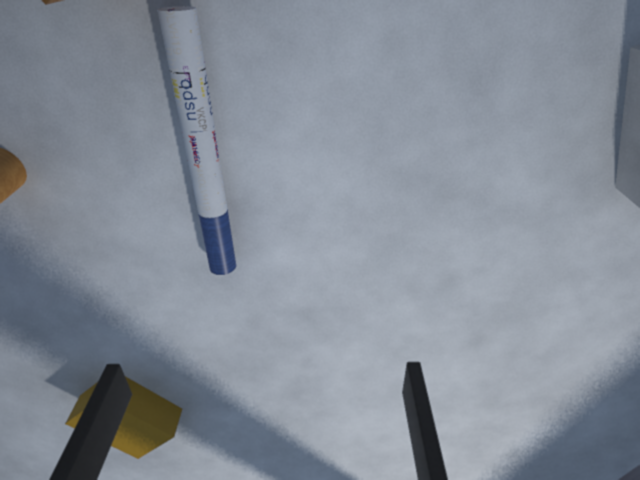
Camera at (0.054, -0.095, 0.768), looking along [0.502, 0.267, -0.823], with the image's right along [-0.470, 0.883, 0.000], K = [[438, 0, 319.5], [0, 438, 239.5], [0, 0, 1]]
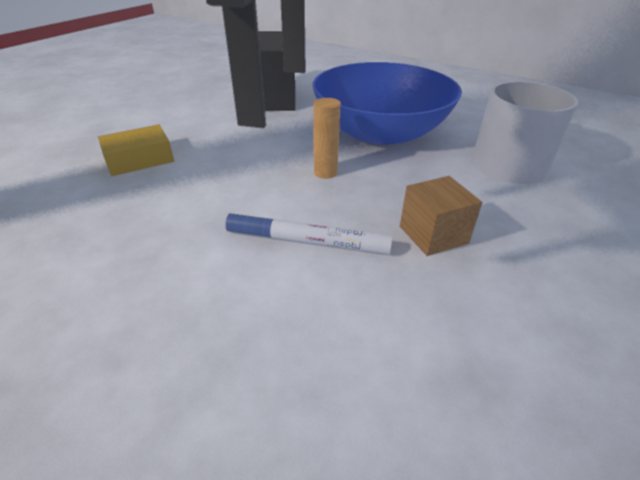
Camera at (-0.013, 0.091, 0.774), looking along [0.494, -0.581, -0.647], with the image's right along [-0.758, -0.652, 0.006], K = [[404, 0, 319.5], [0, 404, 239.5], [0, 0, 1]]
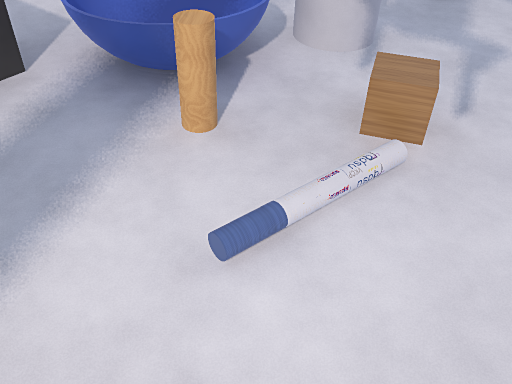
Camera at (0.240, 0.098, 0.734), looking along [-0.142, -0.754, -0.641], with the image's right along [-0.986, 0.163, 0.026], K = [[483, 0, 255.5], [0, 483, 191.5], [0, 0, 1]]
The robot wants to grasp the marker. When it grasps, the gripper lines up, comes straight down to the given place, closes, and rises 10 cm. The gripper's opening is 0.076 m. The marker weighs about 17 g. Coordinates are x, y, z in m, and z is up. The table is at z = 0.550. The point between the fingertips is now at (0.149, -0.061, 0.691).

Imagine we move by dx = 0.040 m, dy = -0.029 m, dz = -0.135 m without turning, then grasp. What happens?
It's held firmly, and lifts cleanly.

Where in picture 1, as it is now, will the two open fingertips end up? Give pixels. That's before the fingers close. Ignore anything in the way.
(145, 203) and (282, 202)
